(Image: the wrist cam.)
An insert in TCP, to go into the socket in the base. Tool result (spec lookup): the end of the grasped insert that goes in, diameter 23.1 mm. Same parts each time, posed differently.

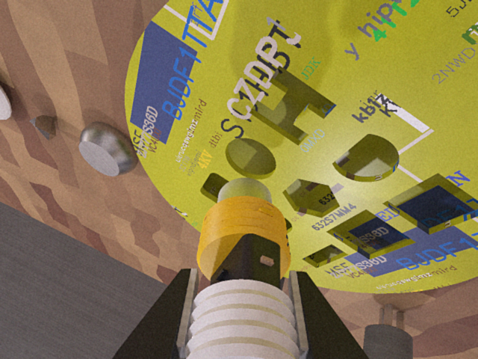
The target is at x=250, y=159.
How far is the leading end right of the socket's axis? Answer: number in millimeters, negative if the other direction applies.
+6.0

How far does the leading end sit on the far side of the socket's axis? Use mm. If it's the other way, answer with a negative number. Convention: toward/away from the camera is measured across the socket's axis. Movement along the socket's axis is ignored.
+0.2

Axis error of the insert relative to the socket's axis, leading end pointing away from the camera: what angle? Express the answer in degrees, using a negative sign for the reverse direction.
+19

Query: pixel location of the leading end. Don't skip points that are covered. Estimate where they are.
x=244, y=198

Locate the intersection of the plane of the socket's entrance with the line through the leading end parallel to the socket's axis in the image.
x=261, y=165

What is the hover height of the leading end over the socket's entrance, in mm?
21.5 mm

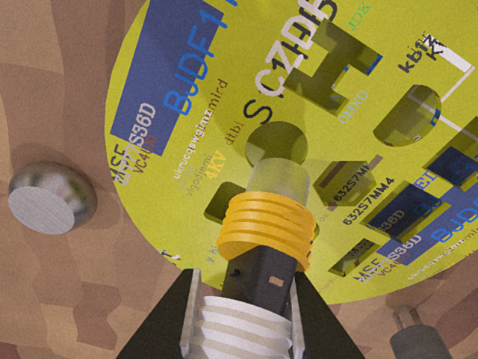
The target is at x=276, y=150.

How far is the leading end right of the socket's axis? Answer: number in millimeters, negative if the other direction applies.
+0.2

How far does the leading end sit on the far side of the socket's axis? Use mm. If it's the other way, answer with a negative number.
+6.0

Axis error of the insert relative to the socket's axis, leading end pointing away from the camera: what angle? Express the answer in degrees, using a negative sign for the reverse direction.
-18

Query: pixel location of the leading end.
x=281, y=176

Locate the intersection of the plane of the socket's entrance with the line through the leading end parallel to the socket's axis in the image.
x=278, y=162

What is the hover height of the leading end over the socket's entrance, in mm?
10.1 mm

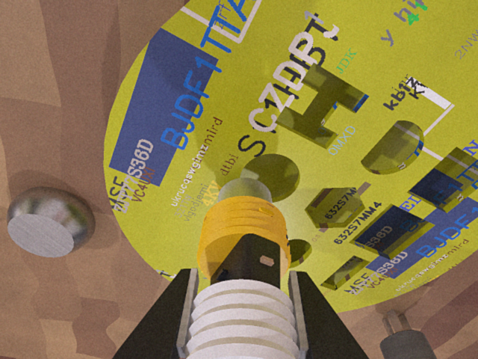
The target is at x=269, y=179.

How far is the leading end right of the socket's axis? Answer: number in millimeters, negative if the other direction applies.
-11.6

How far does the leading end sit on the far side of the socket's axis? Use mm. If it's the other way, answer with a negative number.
+5.7

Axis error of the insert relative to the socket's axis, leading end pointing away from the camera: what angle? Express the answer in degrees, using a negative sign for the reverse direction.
+1

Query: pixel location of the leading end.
x=244, y=198

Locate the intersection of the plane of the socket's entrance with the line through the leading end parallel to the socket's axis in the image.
x=244, y=192

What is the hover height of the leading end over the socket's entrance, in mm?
4.2 mm

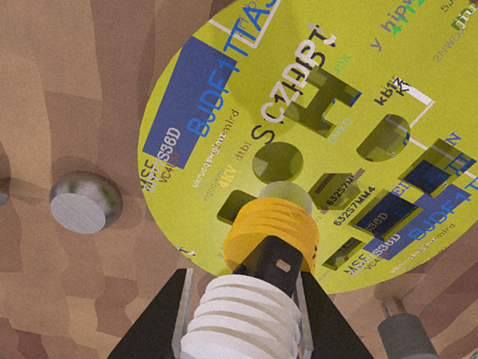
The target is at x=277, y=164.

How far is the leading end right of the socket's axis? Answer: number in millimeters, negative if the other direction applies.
+0.6

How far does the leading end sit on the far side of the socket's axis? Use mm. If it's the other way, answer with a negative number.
+2.1

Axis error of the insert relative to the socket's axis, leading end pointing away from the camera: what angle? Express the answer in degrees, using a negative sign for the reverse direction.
+4

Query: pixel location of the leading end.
x=285, y=202

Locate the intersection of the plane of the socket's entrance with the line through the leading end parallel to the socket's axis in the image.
x=279, y=168

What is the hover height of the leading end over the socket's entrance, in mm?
27.9 mm

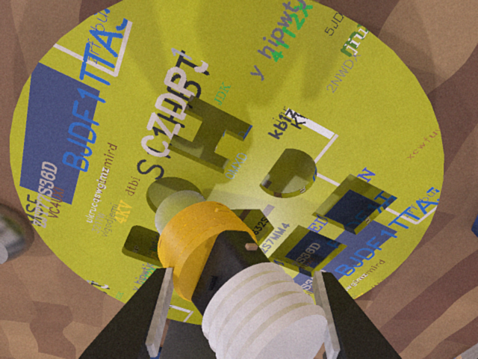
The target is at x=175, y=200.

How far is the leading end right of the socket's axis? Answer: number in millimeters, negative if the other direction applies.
+4.0

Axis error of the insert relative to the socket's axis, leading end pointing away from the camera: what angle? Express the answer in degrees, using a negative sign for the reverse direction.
+18

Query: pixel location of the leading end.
x=181, y=213

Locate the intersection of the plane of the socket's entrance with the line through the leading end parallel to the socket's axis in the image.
x=184, y=200

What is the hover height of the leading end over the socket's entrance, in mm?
8.4 mm

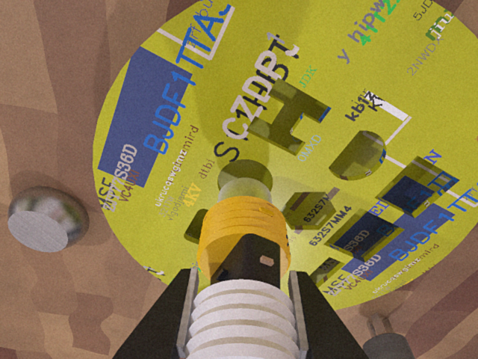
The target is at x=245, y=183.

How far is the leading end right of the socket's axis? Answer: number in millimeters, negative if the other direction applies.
0.0

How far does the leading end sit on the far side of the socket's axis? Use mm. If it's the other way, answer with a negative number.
0.0

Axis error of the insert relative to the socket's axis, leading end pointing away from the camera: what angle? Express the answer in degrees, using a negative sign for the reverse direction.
0

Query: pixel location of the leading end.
x=244, y=198

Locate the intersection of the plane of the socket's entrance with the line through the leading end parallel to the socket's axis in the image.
x=245, y=183

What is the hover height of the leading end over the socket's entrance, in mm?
11.5 mm
